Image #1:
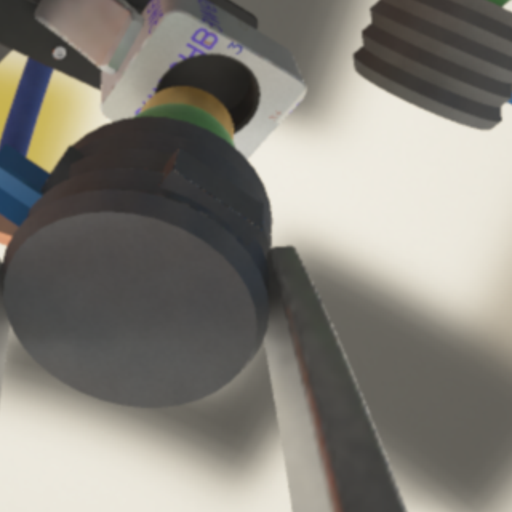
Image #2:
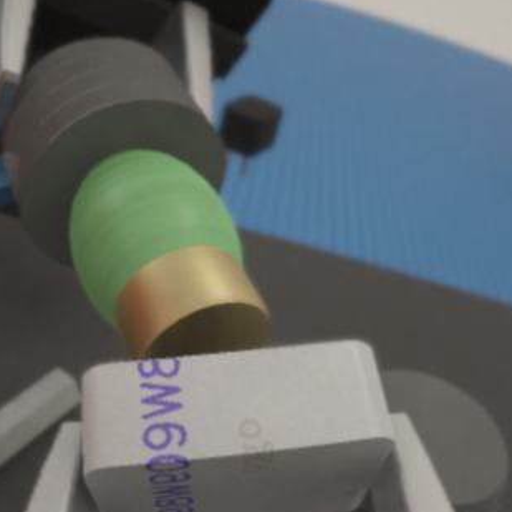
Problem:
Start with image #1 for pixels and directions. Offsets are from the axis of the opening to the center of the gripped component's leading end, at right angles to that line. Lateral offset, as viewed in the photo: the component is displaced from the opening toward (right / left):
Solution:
Left

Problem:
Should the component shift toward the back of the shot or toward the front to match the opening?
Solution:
Toward the front

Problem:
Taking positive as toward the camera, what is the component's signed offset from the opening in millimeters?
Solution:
-3 mm

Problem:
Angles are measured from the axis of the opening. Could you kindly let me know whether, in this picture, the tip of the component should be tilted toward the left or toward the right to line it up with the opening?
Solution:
The tip should be tilted toward the left.

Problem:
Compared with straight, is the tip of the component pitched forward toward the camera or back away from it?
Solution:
The tip is pitched back away from the camera.

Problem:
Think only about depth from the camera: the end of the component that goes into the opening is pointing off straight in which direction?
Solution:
Away from the camera

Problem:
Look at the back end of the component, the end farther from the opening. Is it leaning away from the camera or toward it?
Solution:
Toward it
